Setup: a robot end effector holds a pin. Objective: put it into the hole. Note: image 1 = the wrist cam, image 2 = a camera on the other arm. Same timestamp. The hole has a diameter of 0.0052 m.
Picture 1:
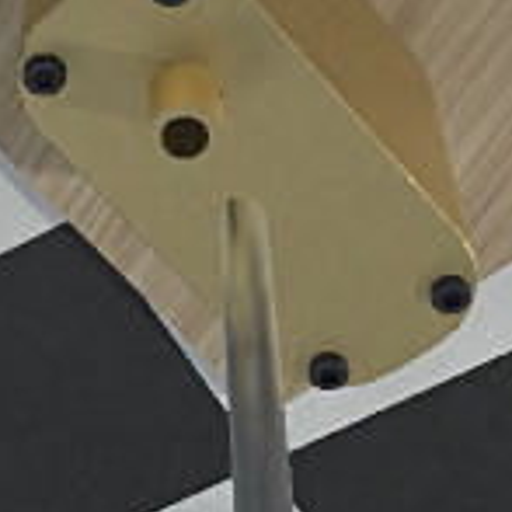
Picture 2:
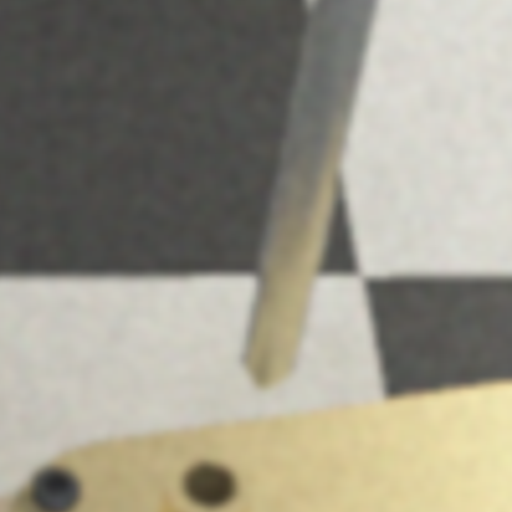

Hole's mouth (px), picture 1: [184, 137]
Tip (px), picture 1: [240, 202]
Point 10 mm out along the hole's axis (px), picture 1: [186, 191]
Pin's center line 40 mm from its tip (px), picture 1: [261, 478]
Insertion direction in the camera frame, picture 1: [-0.01, -0.44, 0.90]
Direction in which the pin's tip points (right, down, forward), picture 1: [-0.01, -0.44, 0.90]
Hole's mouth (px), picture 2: [209, 484]
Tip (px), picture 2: [264, 381]
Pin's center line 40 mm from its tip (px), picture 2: [336, 46]
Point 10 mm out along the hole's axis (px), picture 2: [223, 414]
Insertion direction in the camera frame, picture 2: [-0.10, 0.57, 0.82]
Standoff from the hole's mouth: 10 mm
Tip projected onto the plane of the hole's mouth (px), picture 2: [250, 448]
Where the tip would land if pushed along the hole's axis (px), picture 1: [236, 150]

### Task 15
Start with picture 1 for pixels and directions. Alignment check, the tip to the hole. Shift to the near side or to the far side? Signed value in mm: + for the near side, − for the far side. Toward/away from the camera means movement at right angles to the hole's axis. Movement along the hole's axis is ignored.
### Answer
+2

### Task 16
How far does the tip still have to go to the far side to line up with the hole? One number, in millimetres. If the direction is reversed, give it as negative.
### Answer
-2

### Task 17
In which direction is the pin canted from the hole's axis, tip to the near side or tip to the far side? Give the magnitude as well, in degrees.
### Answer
0°

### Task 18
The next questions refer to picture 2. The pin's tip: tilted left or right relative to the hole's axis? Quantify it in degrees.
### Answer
0°

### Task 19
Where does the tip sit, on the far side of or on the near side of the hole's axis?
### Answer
Far side

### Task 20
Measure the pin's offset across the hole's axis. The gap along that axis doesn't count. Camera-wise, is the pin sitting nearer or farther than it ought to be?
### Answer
farther

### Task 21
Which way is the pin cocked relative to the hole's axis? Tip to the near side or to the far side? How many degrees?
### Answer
0°
